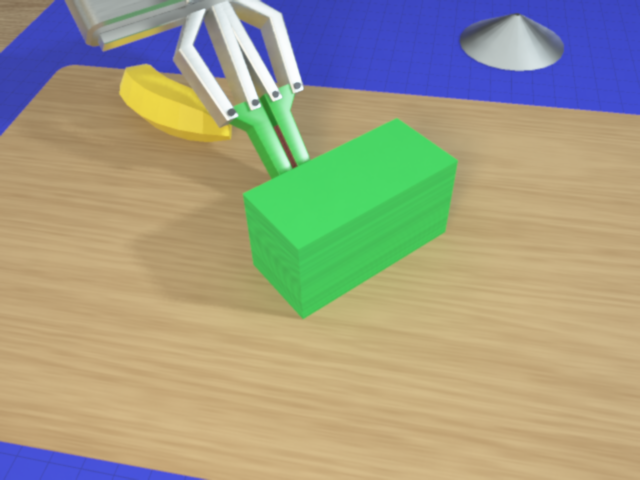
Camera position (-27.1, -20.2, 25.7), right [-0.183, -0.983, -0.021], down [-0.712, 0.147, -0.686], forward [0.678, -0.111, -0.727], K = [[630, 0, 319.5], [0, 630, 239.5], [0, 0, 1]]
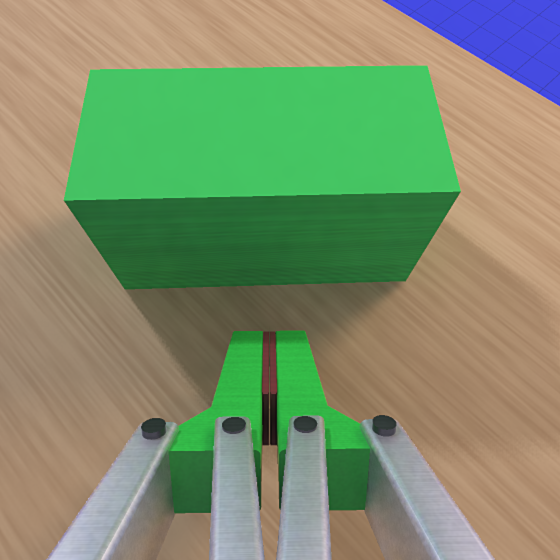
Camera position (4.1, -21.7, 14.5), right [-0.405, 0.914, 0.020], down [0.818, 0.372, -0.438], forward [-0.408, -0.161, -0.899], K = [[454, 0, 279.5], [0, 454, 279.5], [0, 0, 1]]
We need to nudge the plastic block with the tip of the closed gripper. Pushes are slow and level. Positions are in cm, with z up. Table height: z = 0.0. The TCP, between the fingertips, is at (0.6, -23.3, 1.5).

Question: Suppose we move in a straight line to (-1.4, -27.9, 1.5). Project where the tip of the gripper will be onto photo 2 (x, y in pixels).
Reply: (166, 245)

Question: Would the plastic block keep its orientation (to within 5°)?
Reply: No.
